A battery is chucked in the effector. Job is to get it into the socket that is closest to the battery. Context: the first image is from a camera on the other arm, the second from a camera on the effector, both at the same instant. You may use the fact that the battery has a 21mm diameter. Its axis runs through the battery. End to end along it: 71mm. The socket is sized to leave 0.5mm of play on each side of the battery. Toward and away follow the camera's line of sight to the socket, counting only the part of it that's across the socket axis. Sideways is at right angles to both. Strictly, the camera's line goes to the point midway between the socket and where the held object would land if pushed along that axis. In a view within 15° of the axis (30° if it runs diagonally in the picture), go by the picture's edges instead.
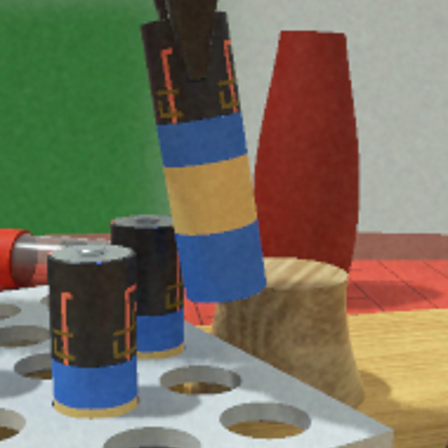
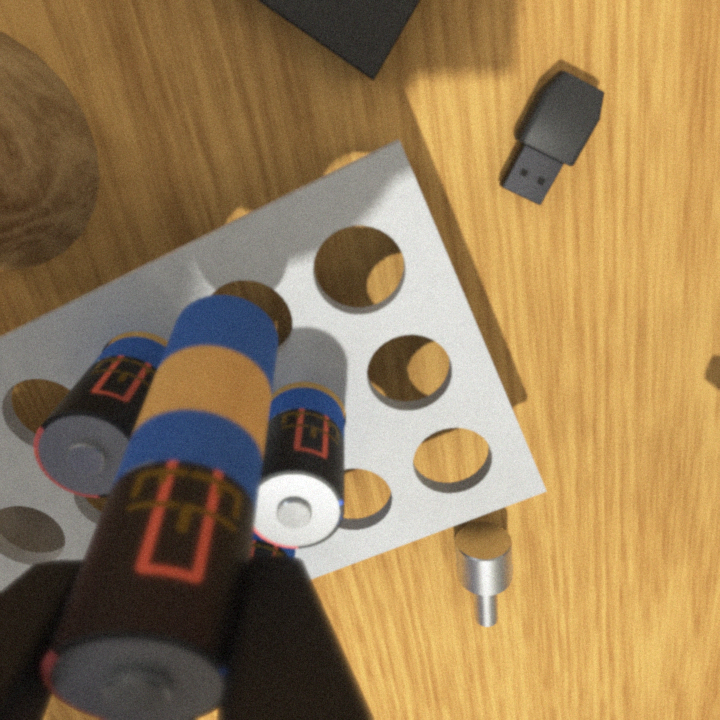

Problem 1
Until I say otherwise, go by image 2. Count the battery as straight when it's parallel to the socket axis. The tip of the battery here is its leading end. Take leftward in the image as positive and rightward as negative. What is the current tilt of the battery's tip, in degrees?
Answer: 4.8°
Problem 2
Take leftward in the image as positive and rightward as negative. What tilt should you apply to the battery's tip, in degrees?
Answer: -4.8°
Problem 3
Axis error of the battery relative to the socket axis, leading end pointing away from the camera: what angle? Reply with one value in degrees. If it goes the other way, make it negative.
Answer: -8.9
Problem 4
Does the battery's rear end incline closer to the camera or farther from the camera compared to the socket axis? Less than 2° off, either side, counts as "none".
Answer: farther
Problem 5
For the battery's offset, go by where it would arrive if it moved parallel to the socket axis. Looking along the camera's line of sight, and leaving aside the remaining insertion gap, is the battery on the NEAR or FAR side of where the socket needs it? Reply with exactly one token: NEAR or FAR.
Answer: NEAR
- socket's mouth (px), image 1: [200, 379]
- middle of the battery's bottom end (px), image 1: [226, 290]
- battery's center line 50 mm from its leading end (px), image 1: [195, 97]
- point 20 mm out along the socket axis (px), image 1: [201, 307]
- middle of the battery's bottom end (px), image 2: [226, 338]
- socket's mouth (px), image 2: [247, 322]
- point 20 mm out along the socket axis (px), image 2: [234, 358]
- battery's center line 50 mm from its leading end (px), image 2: [175, 539]
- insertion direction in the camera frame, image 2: [-0.02, -0.44, 0.90]
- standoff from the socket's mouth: 24.2 mm
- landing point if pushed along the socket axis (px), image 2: [244, 297]
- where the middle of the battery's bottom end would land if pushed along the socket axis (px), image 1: [224, 378]
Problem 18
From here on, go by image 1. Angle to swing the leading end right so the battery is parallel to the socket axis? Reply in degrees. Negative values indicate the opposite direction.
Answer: -10.0
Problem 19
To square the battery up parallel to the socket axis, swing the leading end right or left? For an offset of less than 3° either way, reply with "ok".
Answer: left
